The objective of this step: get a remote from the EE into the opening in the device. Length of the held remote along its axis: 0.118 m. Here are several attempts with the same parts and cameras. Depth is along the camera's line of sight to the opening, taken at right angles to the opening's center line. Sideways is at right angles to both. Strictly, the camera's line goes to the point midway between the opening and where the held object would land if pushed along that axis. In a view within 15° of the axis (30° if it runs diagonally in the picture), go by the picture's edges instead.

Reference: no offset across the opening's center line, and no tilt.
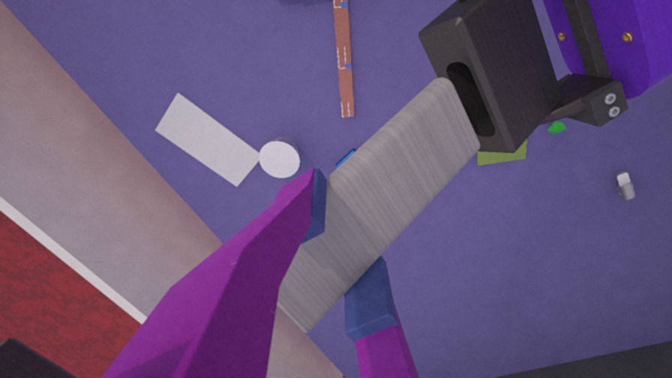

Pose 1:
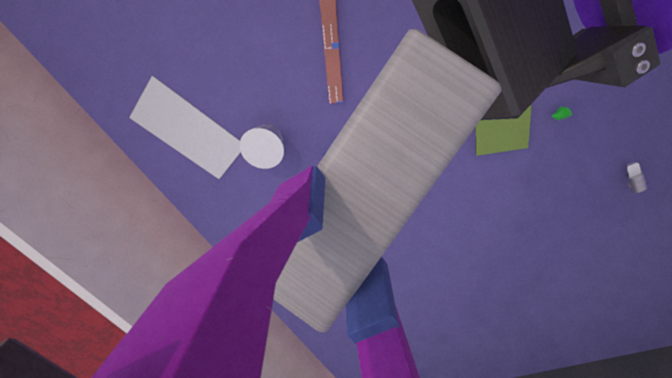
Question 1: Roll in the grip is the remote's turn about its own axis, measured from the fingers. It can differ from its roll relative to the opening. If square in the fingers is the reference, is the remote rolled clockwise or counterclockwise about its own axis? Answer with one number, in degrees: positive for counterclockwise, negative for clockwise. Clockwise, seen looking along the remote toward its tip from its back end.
+26
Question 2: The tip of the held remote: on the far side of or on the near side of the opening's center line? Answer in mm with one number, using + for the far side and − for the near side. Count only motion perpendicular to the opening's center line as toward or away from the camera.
-0.2
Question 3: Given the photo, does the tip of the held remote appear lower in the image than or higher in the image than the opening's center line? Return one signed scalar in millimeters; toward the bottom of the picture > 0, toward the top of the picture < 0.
-0.2
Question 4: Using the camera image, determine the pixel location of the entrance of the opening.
(464, 51)
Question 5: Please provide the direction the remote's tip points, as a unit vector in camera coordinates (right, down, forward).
[0.56, -0.82, -0.12]

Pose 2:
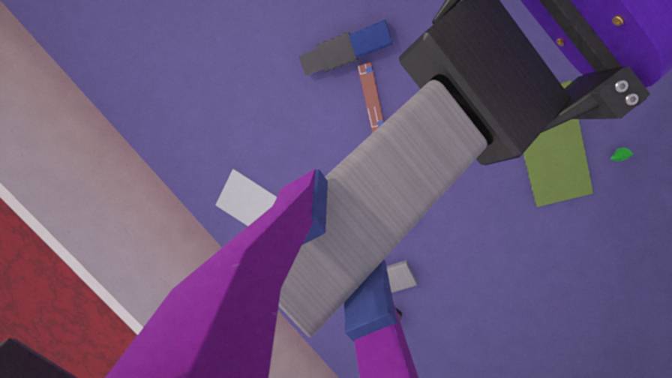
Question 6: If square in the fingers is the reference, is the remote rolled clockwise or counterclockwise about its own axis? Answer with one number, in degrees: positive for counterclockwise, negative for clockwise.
+18
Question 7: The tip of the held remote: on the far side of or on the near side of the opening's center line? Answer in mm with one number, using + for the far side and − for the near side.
+0.4
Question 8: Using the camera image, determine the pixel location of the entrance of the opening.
(461, 111)
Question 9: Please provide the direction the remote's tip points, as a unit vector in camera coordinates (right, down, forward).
[0.70, -0.65, 0.30]

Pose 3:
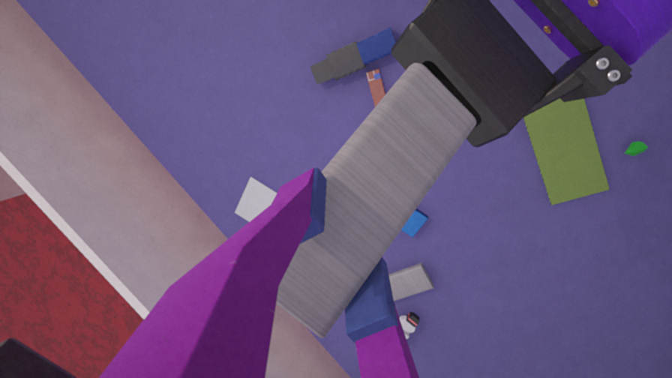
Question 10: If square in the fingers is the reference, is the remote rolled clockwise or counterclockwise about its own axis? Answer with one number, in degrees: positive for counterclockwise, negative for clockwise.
+17
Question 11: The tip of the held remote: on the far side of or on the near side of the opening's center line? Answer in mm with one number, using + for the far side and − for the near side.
-12.1
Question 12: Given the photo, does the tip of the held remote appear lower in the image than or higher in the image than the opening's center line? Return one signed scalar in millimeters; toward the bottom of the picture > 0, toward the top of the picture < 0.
-2.1
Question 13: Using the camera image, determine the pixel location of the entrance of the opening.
(449, 94)
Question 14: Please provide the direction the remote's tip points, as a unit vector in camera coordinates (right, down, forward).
[0.60, -0.75, 0.26]
